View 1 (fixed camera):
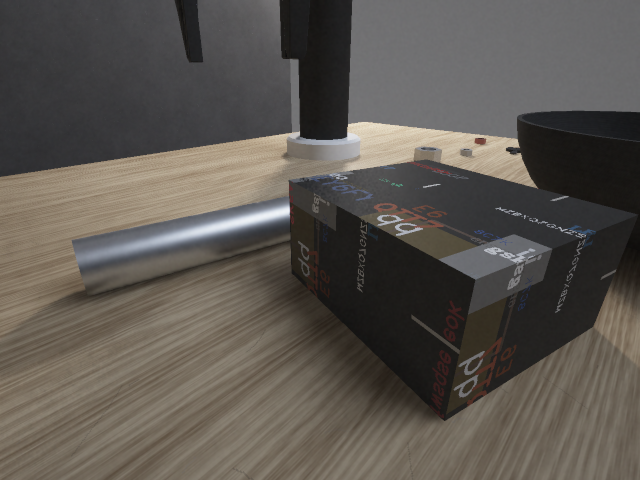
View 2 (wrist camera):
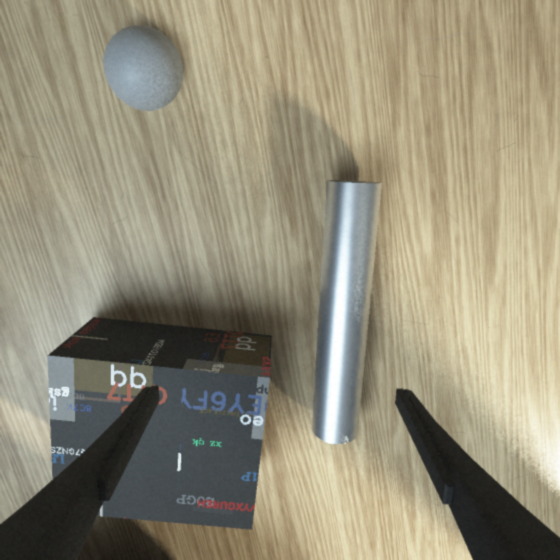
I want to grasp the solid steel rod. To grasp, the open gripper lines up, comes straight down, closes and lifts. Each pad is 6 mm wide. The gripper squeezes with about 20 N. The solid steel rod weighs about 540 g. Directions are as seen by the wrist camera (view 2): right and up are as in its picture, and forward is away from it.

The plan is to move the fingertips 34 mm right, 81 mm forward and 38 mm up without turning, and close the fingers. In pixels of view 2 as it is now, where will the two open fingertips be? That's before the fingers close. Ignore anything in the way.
(269, 277) and (418, 279)

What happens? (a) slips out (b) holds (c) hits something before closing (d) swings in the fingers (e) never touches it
b

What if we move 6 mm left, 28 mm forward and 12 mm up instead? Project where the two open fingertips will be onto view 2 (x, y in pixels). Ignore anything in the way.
(164, 343) and (360, 345)

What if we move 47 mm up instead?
(159, 248) and (395, 251)

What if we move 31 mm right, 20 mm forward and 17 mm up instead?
(258, 331) and (463, 334)

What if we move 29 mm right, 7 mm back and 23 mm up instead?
(245, 324) and (493, 327)
